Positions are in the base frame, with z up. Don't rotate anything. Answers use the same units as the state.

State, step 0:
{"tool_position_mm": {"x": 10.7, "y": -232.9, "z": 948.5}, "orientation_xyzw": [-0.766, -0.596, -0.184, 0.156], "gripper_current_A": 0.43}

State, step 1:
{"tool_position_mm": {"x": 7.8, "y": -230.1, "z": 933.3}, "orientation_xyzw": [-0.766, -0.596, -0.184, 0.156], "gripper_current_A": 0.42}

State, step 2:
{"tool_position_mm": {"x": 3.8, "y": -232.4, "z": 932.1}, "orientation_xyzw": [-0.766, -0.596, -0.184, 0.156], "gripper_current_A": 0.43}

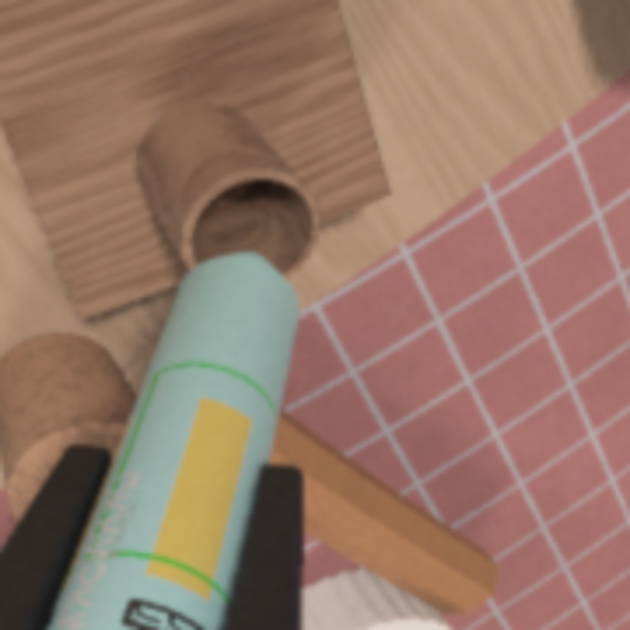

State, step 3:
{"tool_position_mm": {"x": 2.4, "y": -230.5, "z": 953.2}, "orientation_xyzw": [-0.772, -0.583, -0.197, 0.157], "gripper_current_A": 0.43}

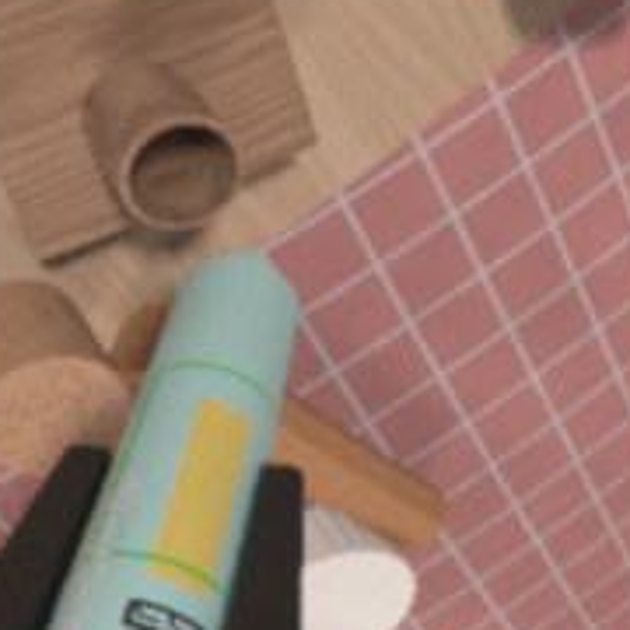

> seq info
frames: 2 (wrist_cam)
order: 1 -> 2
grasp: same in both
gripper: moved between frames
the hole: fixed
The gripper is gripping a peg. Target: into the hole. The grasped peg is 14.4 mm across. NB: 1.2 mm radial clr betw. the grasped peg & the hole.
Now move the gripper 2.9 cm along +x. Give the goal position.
{"x": 31.4, "y": -230.5, "z": 953.2}
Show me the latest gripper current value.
0.43 A
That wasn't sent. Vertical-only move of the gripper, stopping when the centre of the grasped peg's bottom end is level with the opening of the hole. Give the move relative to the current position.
{"x": 0.0, "y": 0.0, "z": -30.9}
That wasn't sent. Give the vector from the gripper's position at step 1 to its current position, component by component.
{"x": -5.4, "y": -0.4, "z": 19.9}
